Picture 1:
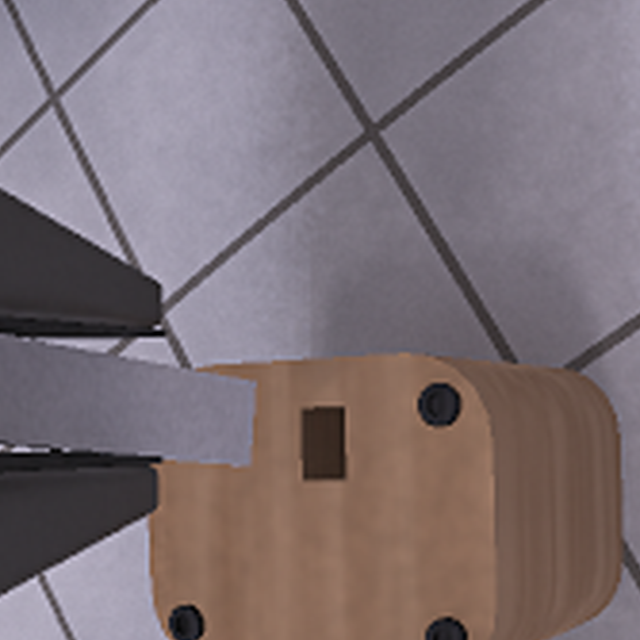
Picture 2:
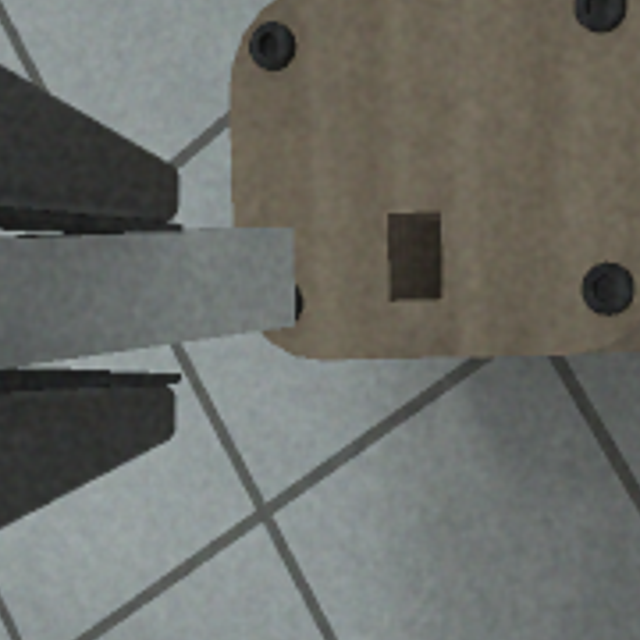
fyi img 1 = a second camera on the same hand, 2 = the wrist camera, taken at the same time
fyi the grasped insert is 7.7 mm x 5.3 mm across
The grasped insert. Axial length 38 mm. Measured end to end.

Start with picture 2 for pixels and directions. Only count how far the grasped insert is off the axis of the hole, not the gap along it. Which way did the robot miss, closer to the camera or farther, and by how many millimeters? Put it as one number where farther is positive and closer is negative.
+1.9 mm

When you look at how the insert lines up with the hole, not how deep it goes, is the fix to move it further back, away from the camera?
No

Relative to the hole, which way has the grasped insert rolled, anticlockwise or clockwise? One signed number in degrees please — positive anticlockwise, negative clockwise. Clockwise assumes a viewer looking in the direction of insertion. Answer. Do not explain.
-3

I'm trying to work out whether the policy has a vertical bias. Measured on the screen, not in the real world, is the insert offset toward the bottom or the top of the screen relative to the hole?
Bottom

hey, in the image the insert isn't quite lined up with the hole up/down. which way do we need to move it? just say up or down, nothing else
up

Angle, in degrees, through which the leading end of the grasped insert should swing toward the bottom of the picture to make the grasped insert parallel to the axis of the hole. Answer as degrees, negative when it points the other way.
+5

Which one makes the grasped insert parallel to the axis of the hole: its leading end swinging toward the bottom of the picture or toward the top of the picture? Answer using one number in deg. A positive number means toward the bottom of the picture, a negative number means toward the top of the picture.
+5
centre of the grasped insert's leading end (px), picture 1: (229, 422)
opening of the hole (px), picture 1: (323, 444)
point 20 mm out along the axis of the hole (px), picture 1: (213, 448)
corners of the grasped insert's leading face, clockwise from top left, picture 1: (209, 381), (256, 381), (250, 465), (204, 463)
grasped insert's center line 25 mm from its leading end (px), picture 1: (45, 397)
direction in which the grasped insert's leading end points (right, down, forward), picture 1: [0.40, 0.07, 0.91]
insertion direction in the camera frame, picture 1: [0.40, -0.02, 0.92]
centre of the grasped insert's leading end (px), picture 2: (265, 276)
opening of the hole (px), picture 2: (414, 256)
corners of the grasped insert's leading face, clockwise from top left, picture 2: (235, 226), (292, 226), (295, 325), (239, 324)
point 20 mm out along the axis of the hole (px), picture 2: (288, 245)
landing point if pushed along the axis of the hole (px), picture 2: (395, 283)
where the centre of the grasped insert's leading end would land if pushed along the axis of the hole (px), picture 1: (339, 421)

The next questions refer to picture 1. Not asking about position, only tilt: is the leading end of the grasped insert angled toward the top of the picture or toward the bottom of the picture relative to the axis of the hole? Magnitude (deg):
down, 5°

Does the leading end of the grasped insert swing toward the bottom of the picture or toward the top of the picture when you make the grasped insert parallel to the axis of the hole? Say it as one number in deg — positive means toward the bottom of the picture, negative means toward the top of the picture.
-5

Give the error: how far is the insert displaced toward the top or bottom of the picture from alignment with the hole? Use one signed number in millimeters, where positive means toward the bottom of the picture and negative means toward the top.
-2.3 mm

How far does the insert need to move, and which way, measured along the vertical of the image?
2.3 mm toward the bottom
